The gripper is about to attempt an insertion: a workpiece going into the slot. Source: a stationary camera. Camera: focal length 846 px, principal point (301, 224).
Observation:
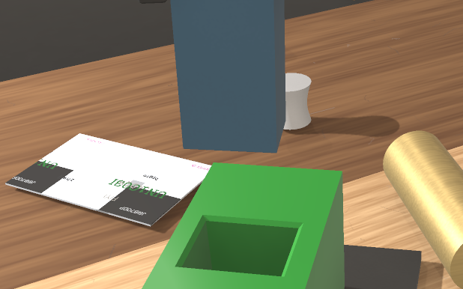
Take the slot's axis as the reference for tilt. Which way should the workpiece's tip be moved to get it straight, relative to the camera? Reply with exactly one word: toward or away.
away

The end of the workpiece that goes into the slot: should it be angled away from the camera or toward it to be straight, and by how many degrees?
Away from the camera, 2°

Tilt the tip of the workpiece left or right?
Right

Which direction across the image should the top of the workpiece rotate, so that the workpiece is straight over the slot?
Left

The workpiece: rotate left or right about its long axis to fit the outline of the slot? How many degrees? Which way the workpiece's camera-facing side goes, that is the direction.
left, 6°

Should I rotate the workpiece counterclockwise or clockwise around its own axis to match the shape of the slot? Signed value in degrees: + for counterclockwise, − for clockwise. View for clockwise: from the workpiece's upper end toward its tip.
-6

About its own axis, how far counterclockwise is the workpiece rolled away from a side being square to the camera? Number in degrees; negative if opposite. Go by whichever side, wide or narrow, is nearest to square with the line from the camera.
-11

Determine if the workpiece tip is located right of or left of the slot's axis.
right

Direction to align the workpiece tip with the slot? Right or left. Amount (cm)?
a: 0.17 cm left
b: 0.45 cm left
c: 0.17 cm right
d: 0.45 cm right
a
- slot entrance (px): (241, 244)
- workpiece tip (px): (236, 134)
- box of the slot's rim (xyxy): [180, 217, 298, 273]
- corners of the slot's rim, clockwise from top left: (205, 217), (298, 224), (280, 273), (180, 264)
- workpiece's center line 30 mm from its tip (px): (231, 31)
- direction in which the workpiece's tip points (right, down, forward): [0.00, 0.84, 0.54]

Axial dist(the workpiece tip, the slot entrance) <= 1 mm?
no
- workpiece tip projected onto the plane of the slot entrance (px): (246, 243)
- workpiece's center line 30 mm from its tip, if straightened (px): (226, 32)
